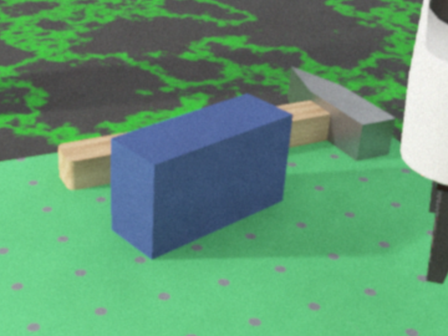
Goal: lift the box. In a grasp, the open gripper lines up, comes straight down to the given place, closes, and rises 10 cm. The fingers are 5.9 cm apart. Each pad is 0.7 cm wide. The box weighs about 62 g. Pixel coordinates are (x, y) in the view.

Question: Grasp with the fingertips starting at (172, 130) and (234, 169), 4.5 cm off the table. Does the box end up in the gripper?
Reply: Yes.
